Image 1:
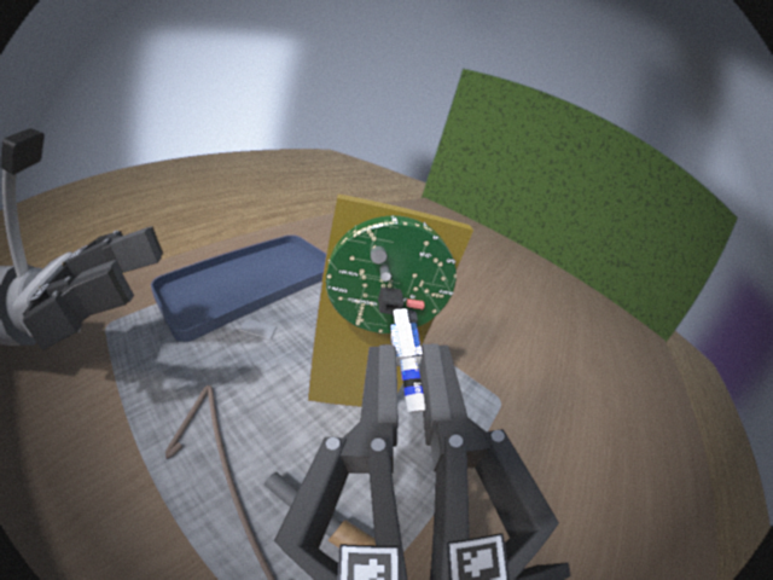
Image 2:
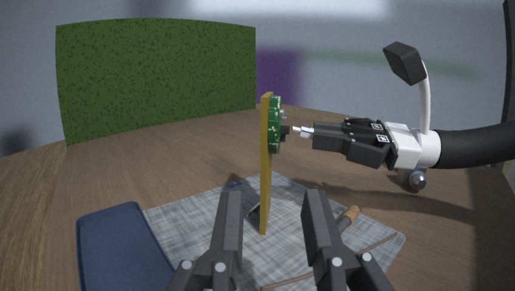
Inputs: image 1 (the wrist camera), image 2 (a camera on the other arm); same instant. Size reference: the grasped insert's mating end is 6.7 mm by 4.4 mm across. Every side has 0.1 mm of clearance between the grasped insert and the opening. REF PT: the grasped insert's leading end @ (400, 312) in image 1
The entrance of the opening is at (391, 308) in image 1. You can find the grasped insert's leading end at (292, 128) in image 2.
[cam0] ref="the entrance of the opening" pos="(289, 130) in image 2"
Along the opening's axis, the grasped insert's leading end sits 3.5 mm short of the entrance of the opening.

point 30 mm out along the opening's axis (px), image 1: (397, 349)
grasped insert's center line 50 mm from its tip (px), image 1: (415, 403)
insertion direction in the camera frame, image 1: [-0.08, -0.58, 0.81]
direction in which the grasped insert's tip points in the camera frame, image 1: [-0.11, -0.75, 0.65]
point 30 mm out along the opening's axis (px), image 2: (312, 131)
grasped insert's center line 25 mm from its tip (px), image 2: (310, 133)
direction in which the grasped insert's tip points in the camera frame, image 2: [-0.97, -0.22, -0.02]
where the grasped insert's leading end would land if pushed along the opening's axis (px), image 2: (289, 128)
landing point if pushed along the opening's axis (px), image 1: (399, 307)

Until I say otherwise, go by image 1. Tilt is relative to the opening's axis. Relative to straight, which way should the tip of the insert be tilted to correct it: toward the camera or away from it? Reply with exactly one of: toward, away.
away

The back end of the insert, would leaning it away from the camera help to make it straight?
No

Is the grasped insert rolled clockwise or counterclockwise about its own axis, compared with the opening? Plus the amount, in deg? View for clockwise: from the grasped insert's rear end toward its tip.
Can't tell exactly from this view: somewhere between 9° counterclockwise and 39° counterclockwise. A closer look or another angle would help.

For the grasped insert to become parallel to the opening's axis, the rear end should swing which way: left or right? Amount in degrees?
0°
